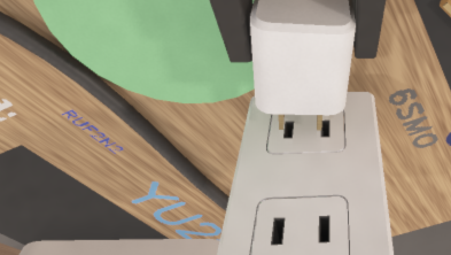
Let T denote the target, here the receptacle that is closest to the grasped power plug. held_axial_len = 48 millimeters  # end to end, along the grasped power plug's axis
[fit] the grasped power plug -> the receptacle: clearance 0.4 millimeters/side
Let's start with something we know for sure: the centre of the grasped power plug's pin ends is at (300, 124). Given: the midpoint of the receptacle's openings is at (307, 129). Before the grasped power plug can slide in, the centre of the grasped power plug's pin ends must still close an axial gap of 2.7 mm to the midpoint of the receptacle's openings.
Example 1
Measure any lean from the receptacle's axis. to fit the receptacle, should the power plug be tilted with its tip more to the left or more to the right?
right
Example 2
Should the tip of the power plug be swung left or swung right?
It should be swung right.
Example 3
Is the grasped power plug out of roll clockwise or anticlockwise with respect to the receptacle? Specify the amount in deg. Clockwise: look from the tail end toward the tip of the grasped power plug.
Anticlockwise, 2 degrees
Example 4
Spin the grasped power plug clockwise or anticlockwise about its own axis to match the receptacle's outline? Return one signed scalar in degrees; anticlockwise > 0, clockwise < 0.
-2
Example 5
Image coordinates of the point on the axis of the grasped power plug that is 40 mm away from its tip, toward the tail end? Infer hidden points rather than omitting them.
(303, 26)
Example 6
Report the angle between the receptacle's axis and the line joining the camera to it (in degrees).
42 degrees
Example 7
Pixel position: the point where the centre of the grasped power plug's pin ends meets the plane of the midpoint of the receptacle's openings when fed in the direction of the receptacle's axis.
(300, 129)
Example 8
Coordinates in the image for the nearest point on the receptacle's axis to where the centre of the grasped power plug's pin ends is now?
(306, 123)
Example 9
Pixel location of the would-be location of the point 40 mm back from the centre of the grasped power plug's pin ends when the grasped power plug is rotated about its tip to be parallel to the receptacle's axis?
(290, 25)
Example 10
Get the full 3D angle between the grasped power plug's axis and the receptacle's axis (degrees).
5 degrees
